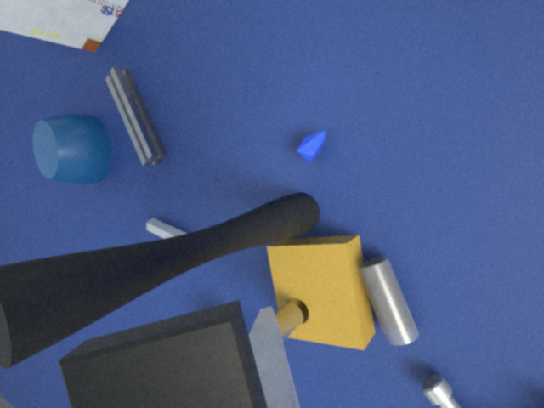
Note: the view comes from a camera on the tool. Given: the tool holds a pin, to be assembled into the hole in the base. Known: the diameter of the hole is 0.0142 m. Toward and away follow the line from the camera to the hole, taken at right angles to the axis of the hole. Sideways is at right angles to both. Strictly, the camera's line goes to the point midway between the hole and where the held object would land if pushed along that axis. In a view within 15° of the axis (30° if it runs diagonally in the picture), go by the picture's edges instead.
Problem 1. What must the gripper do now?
It's lined up and straight, so slide it straight in.

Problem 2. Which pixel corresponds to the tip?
[292, 314]

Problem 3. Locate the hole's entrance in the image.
[296, 310]

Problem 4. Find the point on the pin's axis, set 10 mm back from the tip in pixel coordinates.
[282, 322]

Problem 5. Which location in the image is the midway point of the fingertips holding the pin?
[271, 329]

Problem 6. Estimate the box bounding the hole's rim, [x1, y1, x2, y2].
[286, 298, 307, 322]

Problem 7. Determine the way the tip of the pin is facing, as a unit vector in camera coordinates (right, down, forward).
[0.57, -0.15, 0.81]

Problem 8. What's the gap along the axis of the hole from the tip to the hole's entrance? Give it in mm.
5 mm

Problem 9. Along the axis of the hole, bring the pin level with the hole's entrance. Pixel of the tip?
[296, 310]

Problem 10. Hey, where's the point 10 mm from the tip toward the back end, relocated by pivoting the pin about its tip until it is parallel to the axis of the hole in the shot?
[282, 322]

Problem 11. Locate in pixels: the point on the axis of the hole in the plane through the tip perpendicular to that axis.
[292, 314]
